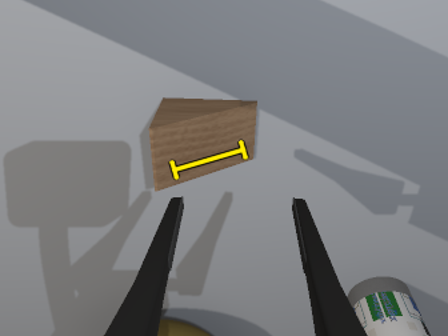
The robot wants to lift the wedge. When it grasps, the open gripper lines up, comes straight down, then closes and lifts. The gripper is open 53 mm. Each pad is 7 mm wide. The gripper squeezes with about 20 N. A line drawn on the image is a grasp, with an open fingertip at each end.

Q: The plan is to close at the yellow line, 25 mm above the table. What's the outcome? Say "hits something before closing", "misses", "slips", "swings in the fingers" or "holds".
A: hits something before closing
